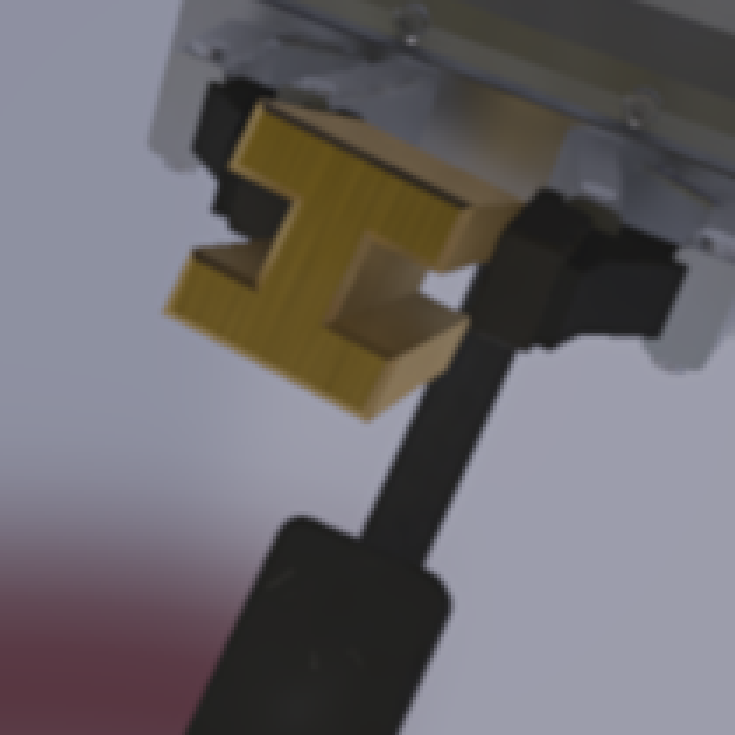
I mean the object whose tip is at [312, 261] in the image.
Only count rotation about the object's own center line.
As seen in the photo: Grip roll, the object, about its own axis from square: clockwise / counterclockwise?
Clockwise

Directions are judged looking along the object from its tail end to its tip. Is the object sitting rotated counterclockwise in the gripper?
Yes

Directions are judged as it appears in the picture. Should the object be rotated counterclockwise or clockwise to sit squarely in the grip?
Counterclockwise
